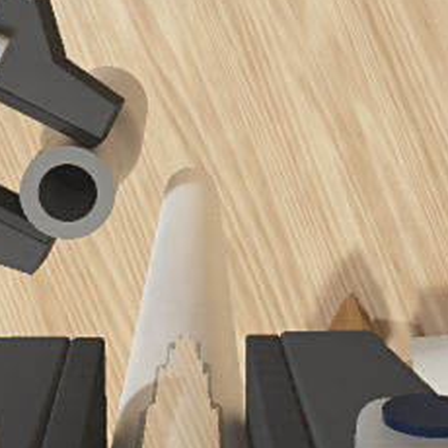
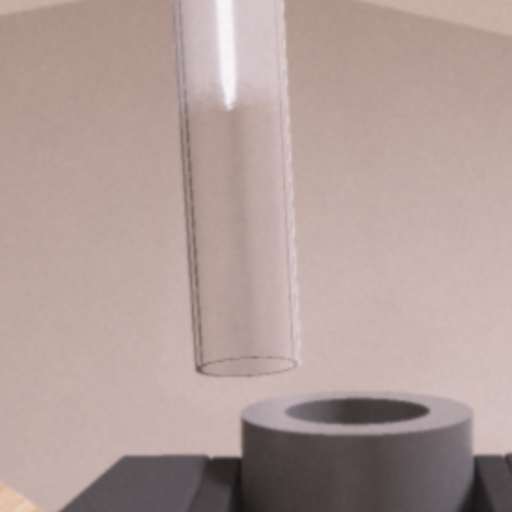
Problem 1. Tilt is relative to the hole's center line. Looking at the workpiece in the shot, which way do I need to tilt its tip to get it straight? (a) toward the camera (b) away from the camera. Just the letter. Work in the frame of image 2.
a
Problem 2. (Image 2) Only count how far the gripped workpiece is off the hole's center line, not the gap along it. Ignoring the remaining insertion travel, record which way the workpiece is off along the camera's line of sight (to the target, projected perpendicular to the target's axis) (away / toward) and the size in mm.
Away, 20 mm
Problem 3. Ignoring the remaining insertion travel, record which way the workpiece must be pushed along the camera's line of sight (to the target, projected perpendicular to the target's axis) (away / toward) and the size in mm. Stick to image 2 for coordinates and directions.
Toward, 20 mm
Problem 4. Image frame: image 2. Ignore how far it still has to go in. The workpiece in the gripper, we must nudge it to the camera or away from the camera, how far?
To the camera, 20 mm.
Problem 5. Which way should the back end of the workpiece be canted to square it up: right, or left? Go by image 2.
It should be canted right.
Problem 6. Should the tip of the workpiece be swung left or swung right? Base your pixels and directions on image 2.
It should be swung left.
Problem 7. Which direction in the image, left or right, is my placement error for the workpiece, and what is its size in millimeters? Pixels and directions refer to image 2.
Left, 9 mm
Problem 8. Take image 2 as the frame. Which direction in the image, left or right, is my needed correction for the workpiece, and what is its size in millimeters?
Right, 9 mm
